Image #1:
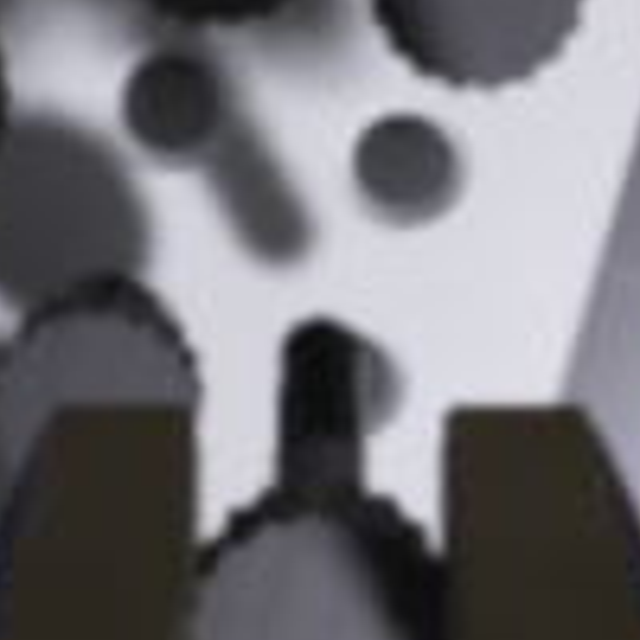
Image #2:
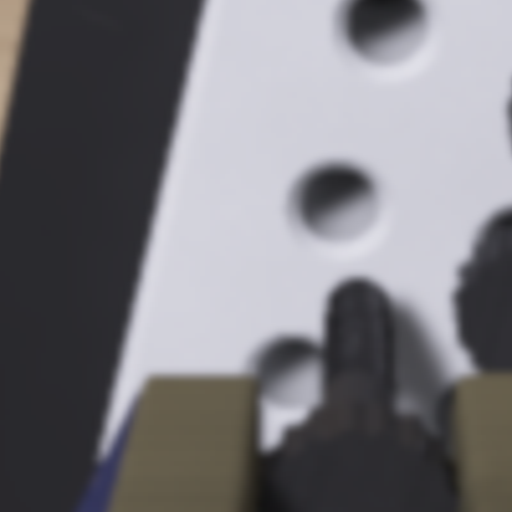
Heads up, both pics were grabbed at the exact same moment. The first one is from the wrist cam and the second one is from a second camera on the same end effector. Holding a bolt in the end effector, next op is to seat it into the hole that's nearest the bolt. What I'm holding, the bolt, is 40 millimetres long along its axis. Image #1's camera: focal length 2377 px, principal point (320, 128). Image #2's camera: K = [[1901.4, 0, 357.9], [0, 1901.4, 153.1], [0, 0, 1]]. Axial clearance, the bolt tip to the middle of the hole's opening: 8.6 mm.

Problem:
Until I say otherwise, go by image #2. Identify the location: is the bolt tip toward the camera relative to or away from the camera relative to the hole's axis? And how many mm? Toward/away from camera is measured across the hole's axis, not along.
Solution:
Away, 5.9 mm
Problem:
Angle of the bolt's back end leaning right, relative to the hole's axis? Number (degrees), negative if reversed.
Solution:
0
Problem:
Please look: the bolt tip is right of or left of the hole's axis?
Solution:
Right
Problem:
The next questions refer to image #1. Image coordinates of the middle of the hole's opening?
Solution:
(343, 382)
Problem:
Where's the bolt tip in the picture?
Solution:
(320, 352)
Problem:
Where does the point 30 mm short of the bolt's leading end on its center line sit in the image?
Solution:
(320, 553)
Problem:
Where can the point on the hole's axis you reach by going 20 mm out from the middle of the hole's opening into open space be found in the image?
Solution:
(343, 499)
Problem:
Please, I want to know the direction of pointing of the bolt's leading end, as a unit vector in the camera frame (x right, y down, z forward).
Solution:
[0.00, -0.30, 0.95]
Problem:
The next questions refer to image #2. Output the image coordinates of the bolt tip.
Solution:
(358, 306)
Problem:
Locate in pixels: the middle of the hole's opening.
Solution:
(339, 209)
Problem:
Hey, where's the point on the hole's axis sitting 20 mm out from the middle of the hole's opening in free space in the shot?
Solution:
(338, 294)
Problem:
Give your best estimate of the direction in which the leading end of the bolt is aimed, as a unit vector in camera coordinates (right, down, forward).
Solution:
[0.00, -0.30, 0.95]
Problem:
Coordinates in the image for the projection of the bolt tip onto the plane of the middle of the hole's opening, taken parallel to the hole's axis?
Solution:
(357, 269)
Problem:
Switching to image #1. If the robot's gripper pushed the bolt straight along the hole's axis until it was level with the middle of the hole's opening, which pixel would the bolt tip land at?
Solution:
(321, 308)
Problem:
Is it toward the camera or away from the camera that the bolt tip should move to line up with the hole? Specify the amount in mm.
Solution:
Away, 5.8 mm
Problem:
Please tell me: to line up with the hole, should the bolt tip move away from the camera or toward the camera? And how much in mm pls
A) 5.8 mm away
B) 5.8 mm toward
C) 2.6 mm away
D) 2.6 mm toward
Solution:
A
